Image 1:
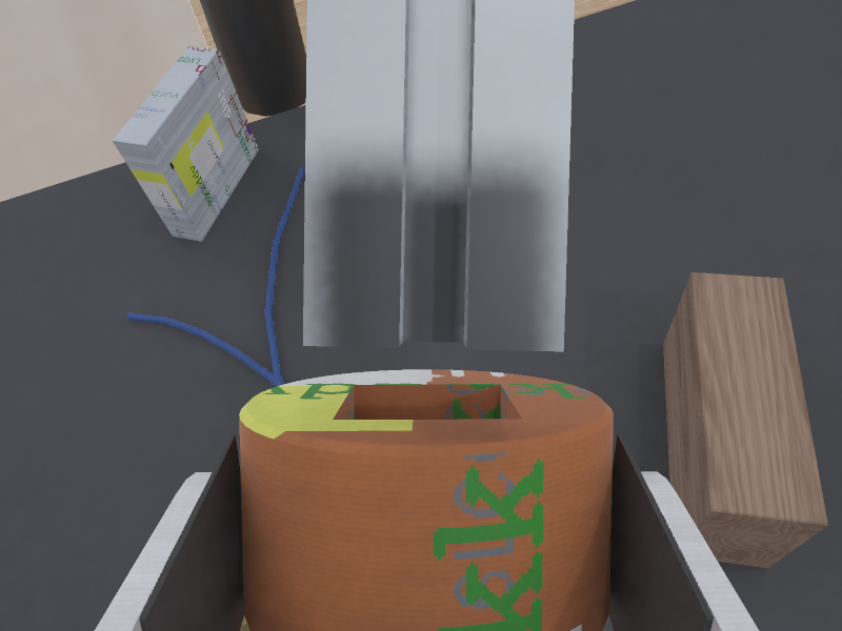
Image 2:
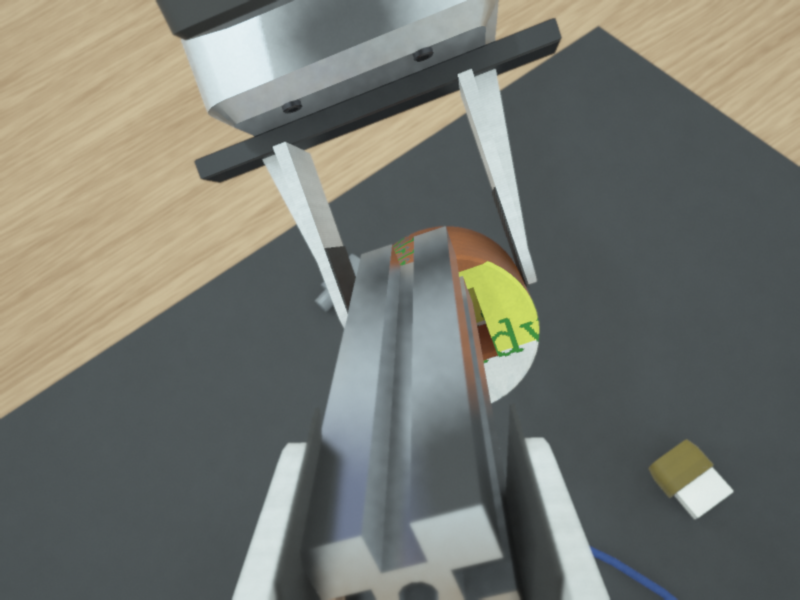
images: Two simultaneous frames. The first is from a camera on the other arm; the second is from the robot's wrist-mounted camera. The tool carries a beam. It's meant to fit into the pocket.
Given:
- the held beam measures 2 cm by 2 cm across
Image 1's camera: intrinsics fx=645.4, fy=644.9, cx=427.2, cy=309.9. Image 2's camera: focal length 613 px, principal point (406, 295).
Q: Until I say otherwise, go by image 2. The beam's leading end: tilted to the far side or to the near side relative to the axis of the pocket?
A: Near side
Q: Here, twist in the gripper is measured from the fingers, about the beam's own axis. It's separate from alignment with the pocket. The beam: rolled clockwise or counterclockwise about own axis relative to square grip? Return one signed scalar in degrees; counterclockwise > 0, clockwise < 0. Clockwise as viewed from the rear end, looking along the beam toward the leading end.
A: 18.4
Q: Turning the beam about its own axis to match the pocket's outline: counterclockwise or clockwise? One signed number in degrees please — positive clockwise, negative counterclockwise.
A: -0.7
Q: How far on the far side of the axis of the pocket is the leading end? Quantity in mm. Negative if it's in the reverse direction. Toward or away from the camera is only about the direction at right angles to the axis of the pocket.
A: -20.2
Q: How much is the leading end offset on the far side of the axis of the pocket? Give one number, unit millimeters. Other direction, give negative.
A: -20.2
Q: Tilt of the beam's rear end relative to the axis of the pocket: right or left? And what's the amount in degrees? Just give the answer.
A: Left, 0.9°
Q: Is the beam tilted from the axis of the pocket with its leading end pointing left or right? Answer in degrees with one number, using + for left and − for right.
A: -0.9
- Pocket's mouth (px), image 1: (427, 399)
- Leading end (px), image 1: (433, 337)
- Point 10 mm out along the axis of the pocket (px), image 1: (427, 320)
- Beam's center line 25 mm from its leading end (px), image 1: (439, 62)
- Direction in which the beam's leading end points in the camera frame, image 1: [-0.02, 1.00, 0.04]
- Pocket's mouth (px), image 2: (447, 335)
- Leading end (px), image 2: (417, 279)
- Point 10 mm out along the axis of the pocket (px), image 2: (449, 354)
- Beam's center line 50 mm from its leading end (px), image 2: (418, 409)
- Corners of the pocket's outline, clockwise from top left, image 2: (395, 313), (473, 286), (498, 355), (423, 379)
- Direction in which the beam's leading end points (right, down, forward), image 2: [0.02, -0.43, 0.90]
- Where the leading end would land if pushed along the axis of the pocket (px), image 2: (417, 263)
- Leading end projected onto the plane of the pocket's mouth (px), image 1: (433, 446)
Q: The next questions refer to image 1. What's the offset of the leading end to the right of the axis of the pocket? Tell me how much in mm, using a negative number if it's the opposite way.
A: 0.6
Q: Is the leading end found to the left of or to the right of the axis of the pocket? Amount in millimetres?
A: Right, 0.6 mm
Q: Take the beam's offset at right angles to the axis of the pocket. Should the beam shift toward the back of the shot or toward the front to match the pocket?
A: Toward the back
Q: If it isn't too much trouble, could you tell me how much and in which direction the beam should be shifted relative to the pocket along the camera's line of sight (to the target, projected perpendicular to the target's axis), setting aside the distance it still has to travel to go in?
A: 21.1 mm away from the camera
